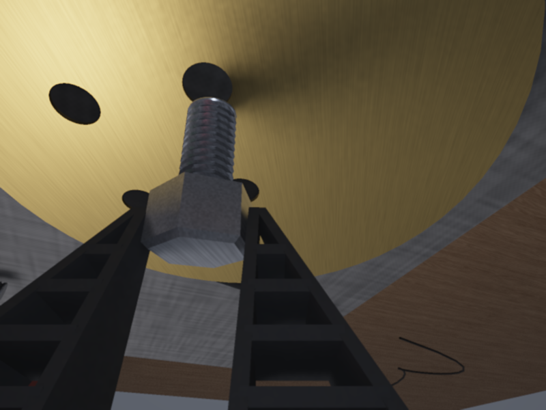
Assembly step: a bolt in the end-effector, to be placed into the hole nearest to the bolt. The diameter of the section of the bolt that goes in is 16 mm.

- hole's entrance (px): (207, 86)
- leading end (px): (212, 113)
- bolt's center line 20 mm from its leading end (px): (207, 166)
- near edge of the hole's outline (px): (212, 63)
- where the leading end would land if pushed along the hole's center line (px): (215, 99)
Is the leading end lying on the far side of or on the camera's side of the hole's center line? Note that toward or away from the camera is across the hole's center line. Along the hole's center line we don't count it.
far side
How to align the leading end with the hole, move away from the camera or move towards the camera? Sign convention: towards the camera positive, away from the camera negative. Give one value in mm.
3.9
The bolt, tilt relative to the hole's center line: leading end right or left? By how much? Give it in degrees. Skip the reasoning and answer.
5° left
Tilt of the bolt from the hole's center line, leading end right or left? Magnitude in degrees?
5° left
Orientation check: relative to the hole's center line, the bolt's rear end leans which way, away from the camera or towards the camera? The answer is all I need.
away
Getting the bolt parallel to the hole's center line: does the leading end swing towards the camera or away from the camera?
away
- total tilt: 14°
